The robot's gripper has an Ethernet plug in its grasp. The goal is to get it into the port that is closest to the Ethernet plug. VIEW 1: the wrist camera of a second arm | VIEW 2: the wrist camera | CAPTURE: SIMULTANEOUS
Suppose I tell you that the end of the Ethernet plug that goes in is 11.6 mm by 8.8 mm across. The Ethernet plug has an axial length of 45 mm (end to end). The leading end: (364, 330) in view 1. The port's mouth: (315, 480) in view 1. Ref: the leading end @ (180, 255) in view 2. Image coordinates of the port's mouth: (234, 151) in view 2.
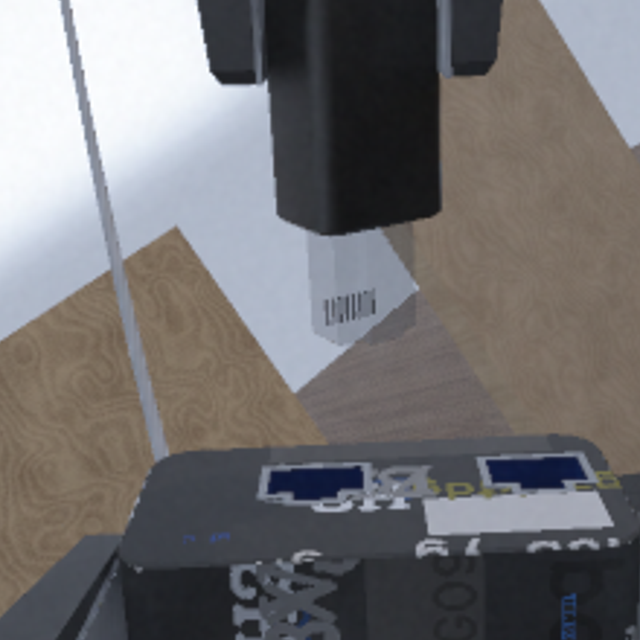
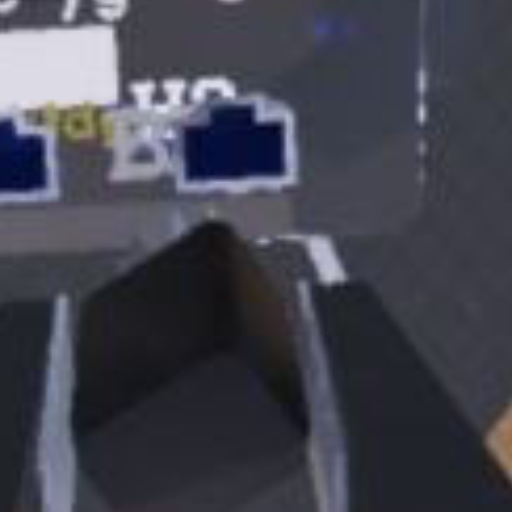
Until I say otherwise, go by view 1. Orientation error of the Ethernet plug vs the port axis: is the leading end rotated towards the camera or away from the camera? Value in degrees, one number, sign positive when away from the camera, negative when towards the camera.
3
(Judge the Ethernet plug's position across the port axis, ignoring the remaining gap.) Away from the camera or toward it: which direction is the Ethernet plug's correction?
Toward the camera.
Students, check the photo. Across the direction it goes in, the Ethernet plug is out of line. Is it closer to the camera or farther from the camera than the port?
Farther
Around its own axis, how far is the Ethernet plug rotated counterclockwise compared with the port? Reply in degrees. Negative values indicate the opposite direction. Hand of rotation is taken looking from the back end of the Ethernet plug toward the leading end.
31
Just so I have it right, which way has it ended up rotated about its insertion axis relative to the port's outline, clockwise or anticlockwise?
Anticlockwise
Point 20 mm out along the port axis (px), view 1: (307, 332)
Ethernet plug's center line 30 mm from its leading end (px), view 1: (354, 94)
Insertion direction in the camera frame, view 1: [0.04, 0.96, 0.29]
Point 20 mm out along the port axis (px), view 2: (244, 214)
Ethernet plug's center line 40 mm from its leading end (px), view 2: (190, 427)
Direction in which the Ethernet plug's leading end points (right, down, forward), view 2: [-0.02, -0.21, 0.98]
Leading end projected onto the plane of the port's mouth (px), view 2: (177, 194)
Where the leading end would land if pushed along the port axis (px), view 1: (369, 461)
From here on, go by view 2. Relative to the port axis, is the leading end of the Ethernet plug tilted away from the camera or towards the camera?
Away
